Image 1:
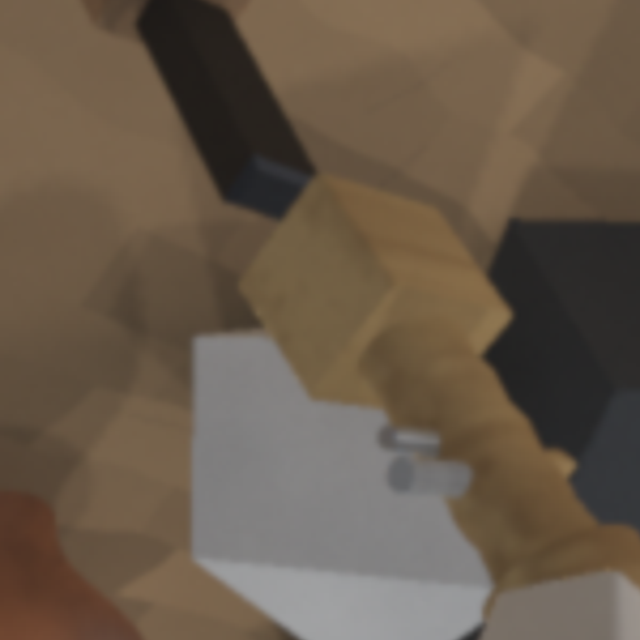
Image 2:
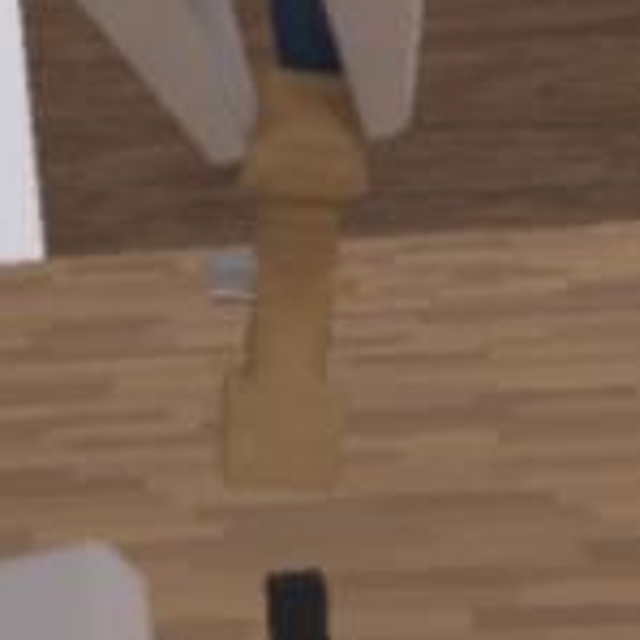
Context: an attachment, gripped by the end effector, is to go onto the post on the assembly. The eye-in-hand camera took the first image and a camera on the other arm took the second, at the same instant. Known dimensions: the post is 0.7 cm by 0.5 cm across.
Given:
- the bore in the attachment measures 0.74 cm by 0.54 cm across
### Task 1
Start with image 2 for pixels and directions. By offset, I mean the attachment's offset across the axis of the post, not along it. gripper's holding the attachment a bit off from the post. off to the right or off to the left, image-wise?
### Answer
to the left
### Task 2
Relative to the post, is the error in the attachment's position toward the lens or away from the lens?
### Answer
Away from the lens
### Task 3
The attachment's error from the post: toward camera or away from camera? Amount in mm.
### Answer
Away from camera, 4.0 mm.
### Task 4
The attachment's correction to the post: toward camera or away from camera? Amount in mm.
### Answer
Toward camera, 4.0 mm.
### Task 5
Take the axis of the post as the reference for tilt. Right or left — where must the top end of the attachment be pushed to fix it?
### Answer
It must be pushed to the left.
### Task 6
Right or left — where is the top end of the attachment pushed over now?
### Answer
It is pushed over to the right.
